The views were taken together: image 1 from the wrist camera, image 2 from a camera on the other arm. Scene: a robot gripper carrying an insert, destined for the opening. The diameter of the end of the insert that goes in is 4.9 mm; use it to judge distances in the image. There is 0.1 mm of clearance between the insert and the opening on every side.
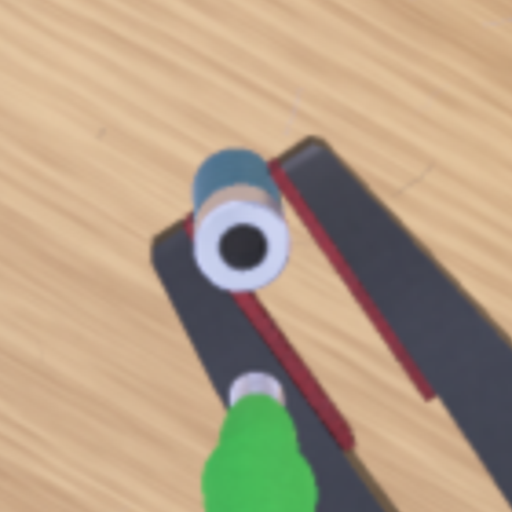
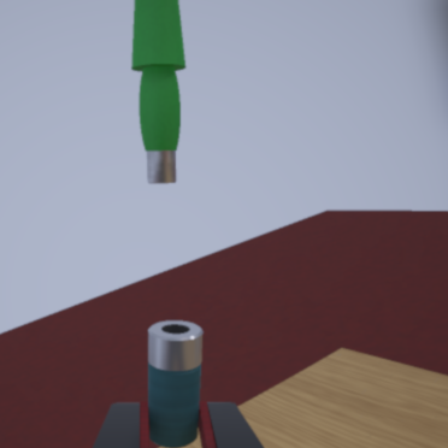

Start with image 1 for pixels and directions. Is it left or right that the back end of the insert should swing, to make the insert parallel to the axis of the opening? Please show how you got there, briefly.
Tip at (256, 396)
20 mm back along its center line: (258, 490)
If it were straight, that would be at (268, 490)
The difference has a component of 9.2 px left
At about 12.17 px/mm, that's 9.2 / 12.17 = 0.8 mm
Its back end leans asin(0.8 / 20) = 2° that way, so its tip points right
Answer: Right
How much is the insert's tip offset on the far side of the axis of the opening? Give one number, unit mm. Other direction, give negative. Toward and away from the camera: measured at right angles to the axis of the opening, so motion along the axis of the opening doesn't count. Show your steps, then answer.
Image 1: tip at (256, 396), opening at (243, 247)
Image 2: tip at (161, 182), opening at (175, 328)
Let g be the gap along the axis, d the offset away from image 1's camera, and s the offset to the right in image 1
s ≈ -0.7 mm
In image 1 it looks 13.9 mm out along the axis: 0.31 g + 0.95 d + 0.01 s = 13.9
In image 2 it looks 24.6 mm out along the axis: 0.94 g - 0.32 d - 0.13 s = 24.6
Solving: g = 28.0 mm, d = 5.5 mm
Answer: +5.5
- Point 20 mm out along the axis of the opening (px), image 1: (252, 310)
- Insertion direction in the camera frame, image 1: [0.00, -0.34, 0.94]
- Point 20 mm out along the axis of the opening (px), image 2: (177, 224)
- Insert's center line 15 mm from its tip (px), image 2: (159, 94)
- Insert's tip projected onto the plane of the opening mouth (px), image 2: (160, 337)
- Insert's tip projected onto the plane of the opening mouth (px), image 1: (243, 296)
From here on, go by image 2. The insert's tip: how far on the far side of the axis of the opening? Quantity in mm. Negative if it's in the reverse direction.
-4.9
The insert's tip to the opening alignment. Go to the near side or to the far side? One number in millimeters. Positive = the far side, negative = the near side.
+4.9
